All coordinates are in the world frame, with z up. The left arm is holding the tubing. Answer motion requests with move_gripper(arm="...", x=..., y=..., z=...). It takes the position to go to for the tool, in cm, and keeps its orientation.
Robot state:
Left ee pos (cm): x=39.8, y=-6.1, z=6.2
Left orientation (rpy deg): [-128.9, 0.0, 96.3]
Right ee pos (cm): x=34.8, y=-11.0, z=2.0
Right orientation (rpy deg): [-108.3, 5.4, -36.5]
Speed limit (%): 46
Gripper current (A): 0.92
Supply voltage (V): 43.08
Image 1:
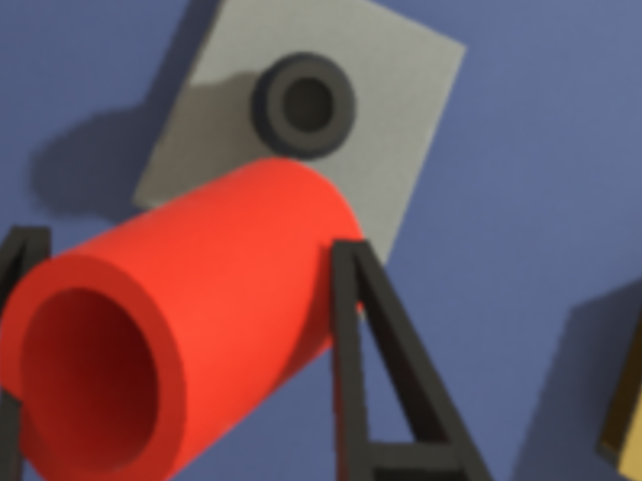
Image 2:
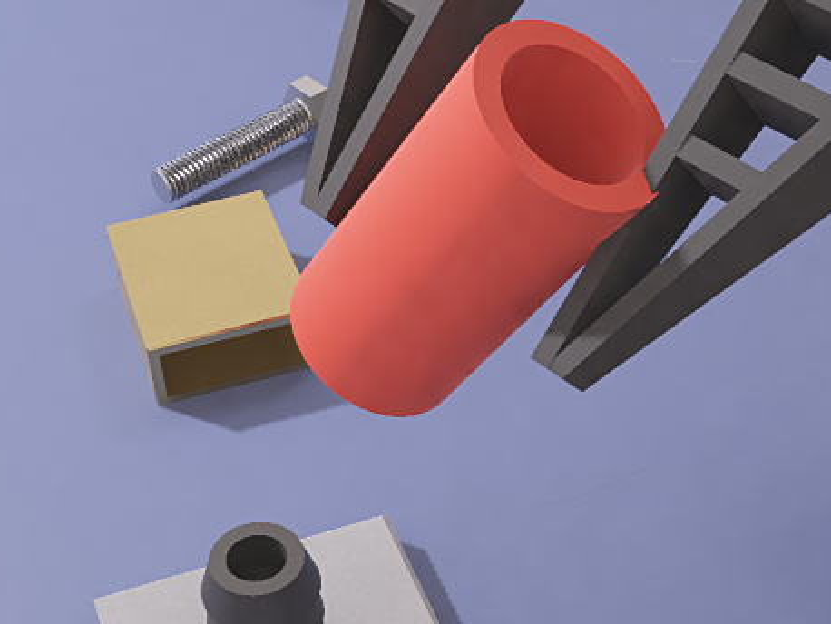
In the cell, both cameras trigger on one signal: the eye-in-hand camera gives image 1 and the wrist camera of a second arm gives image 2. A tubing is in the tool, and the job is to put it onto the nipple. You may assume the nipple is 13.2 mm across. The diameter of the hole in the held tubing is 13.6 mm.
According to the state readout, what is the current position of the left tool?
x=39.8, y=-6.1, z=6.2
